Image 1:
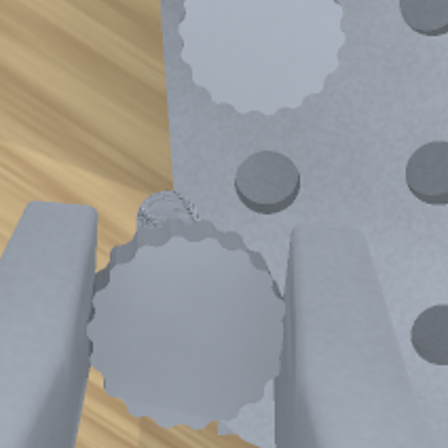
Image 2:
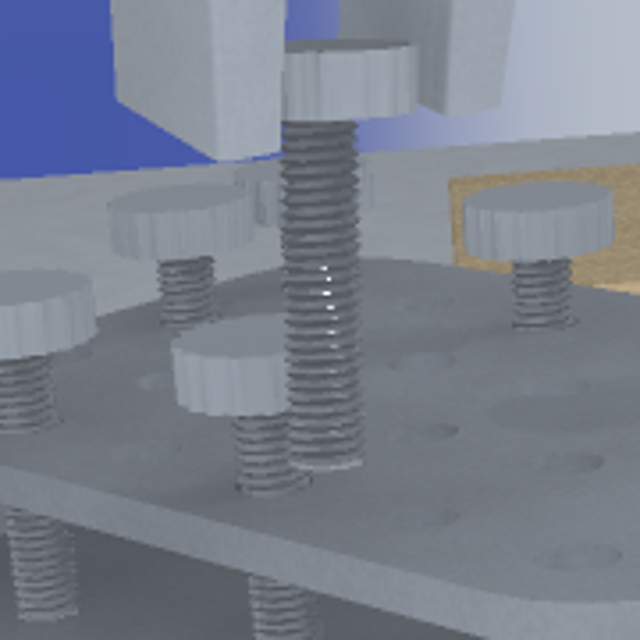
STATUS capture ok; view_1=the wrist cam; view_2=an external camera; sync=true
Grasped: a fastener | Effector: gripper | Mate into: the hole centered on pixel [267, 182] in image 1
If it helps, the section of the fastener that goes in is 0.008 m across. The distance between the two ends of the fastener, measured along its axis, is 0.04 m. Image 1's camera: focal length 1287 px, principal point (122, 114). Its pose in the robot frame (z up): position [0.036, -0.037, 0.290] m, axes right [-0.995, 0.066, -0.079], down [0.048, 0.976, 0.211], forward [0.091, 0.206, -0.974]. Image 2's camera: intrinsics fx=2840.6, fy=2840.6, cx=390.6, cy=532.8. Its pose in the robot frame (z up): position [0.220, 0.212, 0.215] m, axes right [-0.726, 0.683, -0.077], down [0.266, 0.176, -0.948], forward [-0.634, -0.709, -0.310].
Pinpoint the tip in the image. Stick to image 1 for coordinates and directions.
(166, 219)
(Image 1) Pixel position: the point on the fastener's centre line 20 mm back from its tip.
(175, 268)
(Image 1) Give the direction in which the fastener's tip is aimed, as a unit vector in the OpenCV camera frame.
[-0.02, -0.19, 0.98]
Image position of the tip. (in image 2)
(327, 462)
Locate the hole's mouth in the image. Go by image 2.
(417, 518)
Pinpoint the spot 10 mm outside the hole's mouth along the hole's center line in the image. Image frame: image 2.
(410, 424)
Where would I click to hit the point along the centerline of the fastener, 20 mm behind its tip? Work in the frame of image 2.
(321, 259)
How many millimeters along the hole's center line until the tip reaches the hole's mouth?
9.6 mm
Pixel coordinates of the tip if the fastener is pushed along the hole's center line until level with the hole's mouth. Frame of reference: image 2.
(335, 555)
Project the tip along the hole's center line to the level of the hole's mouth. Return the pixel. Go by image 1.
(170, 198)
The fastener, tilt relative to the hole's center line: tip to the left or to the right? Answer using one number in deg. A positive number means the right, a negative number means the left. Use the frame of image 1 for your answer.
-5
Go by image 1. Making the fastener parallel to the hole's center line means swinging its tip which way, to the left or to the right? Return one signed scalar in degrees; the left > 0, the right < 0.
-5
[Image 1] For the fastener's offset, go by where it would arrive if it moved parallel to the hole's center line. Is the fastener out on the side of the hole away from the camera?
Yes
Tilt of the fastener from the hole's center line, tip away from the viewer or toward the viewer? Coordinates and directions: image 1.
Away
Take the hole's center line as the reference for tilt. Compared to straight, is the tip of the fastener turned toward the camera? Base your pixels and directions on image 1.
No
